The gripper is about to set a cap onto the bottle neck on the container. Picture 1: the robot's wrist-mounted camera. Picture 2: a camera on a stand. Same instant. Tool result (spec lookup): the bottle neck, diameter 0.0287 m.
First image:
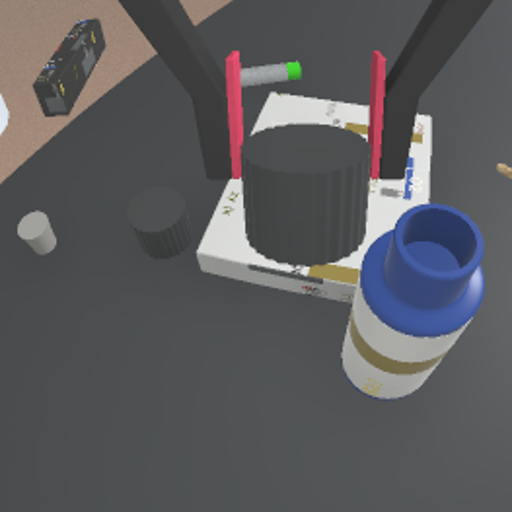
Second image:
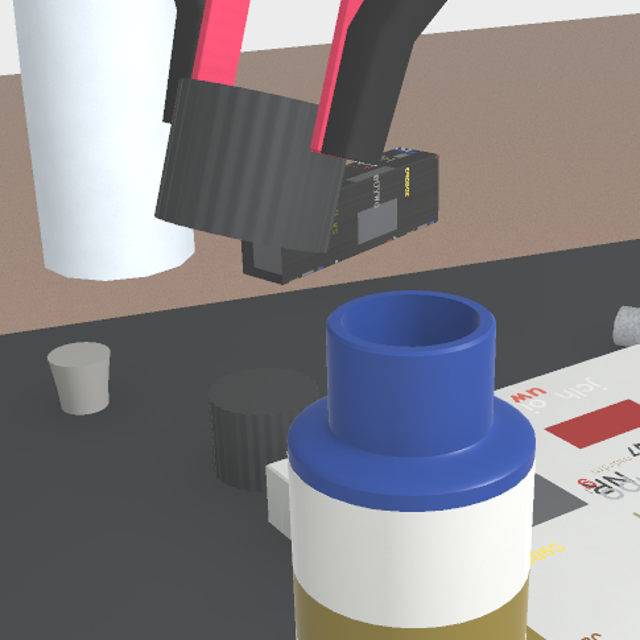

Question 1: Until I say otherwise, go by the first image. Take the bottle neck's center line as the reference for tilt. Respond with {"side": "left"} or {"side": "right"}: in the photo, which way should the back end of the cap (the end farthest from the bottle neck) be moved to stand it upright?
{"side": "right"}
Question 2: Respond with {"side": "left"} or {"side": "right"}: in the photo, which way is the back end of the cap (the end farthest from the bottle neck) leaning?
{"side": "left"}
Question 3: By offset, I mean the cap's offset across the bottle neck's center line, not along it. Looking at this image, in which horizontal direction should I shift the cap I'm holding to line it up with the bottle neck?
To the right.
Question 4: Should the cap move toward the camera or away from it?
away
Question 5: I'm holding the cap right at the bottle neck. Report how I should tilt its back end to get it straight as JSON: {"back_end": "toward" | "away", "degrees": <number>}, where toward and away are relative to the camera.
{"back_end": "toward", "degrees": 19}
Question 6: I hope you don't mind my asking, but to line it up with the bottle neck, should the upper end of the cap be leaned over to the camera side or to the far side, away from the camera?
Camera side
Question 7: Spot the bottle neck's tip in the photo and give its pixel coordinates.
[440, 238]
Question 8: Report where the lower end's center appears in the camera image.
[305, 230]
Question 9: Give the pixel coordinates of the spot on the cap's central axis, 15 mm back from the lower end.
[305, 182]
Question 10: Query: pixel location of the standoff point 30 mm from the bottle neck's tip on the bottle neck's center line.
[466, 168]
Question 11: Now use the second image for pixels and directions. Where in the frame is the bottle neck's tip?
[410, 319]
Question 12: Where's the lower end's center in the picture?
[241, 234]
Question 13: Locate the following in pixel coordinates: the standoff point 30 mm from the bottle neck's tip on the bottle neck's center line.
[410, 143]
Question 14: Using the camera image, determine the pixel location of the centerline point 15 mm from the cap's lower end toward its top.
[256, 154]
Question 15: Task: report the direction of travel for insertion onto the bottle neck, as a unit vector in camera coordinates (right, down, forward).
[0.04, 0.90, 0.43]
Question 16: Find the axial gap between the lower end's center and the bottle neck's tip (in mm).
7.2
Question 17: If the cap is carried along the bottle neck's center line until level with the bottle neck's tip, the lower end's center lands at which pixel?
[243, 270]
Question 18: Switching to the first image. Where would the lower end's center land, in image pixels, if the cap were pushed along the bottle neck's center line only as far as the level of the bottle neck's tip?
[305, 245]
